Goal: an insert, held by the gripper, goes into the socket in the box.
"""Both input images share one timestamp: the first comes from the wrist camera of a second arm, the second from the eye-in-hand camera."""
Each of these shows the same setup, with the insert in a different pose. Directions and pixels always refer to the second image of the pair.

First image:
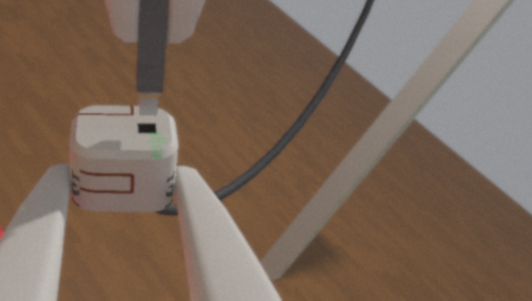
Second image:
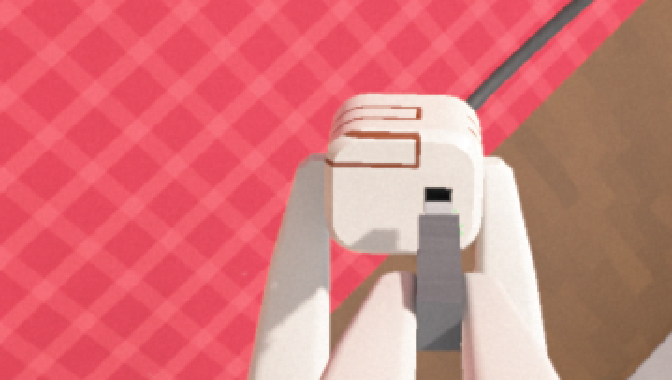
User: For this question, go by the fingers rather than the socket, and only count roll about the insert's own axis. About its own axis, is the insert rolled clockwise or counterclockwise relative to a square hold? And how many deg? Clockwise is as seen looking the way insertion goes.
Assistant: 0°
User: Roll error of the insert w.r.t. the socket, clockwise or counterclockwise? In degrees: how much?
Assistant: 0°
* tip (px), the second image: x=438, y=214
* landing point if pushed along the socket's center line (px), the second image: x=438, y=200
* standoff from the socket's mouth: 5 mm

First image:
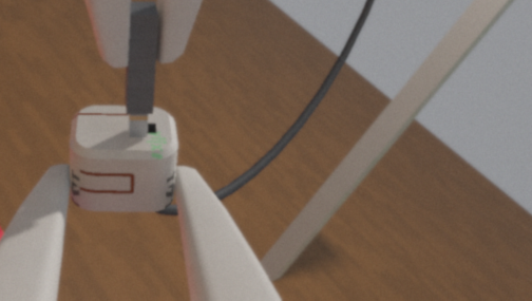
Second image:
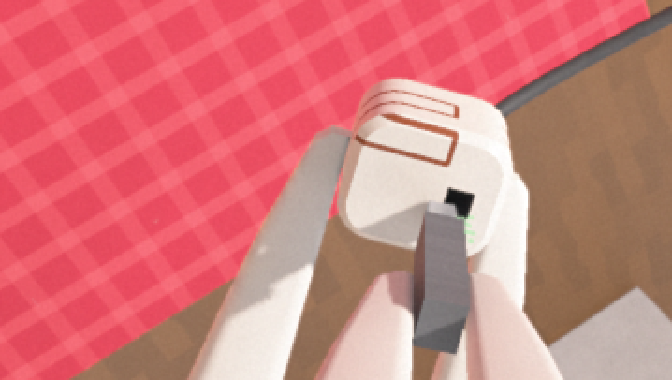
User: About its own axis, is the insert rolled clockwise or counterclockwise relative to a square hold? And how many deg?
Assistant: 12° clockwise
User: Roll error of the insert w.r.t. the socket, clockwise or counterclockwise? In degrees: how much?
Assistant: 3° counterclockwise
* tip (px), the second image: x=438, y=214
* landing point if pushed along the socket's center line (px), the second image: x=438, y=213
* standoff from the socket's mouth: 0 mm
